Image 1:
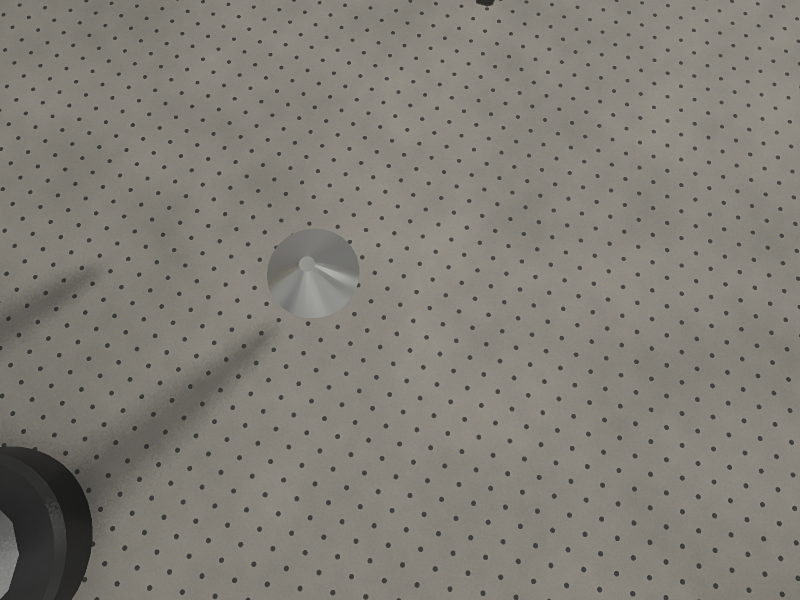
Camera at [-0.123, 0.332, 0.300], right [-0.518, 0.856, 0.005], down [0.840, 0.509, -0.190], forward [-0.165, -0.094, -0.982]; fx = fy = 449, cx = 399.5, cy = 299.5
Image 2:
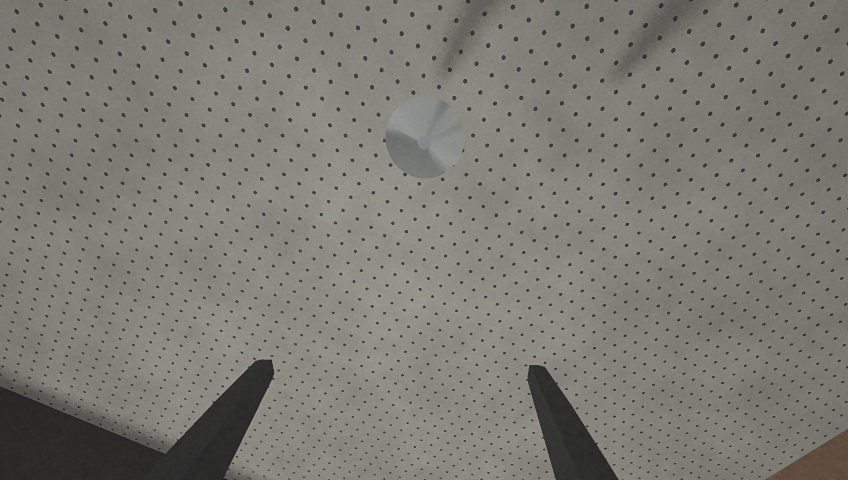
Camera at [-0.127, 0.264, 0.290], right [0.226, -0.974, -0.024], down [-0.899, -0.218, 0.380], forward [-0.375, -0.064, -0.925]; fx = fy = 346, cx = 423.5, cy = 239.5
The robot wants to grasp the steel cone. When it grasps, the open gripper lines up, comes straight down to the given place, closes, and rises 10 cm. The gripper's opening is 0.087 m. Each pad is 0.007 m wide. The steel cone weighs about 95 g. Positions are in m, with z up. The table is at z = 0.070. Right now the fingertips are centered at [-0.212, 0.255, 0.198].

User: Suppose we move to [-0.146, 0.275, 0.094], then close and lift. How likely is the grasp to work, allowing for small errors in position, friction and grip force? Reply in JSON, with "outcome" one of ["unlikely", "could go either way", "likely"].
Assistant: {"outcome": "unlikely"}
